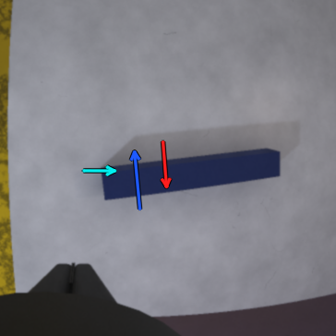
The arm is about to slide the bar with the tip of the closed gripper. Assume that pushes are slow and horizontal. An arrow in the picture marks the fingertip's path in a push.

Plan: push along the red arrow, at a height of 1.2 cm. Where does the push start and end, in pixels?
From (163, 141) to (166, 186)

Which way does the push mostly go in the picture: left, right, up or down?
down

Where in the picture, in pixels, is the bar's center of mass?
(194, 172)

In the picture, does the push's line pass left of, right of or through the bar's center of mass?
Left of it

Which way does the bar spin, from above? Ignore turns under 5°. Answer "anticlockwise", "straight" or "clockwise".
anticlockwise
